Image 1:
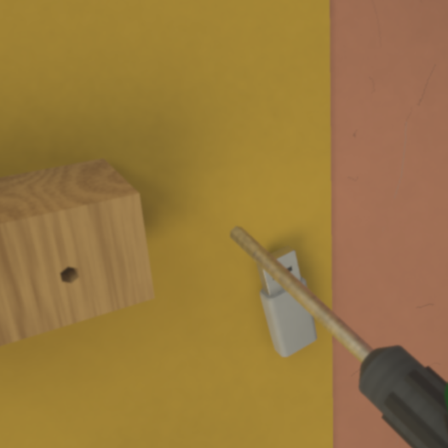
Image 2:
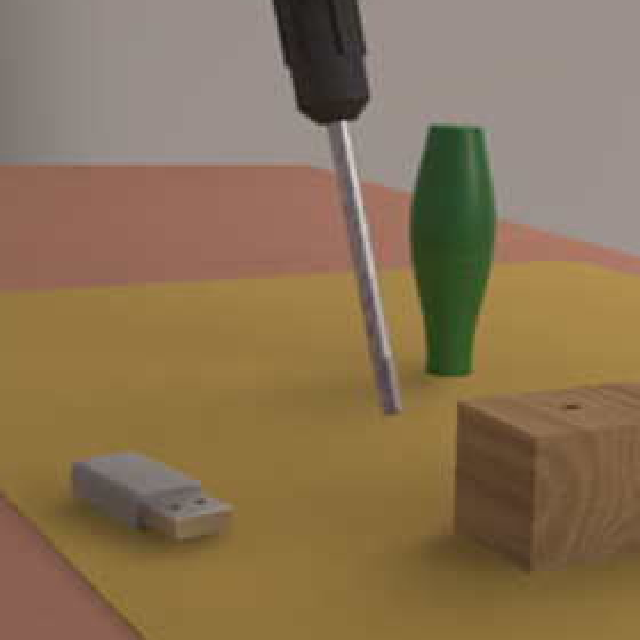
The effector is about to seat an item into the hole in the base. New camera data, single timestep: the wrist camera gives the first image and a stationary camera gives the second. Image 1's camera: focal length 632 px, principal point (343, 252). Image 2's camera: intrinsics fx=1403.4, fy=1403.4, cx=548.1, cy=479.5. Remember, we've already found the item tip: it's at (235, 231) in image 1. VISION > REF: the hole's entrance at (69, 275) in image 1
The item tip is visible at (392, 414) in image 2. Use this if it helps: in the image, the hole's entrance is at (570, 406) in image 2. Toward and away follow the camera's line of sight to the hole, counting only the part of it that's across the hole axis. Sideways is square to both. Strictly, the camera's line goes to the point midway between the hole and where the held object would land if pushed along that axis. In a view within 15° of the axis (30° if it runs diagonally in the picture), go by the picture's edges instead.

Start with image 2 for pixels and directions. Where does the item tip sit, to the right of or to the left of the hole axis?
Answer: Left

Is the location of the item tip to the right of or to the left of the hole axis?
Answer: Left

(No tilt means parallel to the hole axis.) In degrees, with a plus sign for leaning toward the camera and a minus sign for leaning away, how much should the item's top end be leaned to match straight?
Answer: +7°

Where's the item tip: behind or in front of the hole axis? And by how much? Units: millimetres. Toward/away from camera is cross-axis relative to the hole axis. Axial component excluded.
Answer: 21.4 mm in front

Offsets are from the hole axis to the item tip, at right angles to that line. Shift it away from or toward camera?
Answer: Away

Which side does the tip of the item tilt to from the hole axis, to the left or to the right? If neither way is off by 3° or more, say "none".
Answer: Right

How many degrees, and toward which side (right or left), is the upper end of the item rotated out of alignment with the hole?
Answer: 12° to the left

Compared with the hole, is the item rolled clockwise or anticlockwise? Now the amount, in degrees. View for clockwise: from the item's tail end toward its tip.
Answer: 0°
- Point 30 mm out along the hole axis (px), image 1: (113, 345)
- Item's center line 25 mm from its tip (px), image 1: (297, 290)
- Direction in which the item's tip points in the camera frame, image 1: [-0.65, -0.55, 0.53]
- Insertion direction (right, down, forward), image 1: [-0.58, -0.41, 0.71]
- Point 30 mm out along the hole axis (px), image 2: (579, 247)
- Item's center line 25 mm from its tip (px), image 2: (365, 270)
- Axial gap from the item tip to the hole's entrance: 2.9 mm
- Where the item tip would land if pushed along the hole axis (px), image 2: (392, 430)
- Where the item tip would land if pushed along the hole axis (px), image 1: (229, 227)
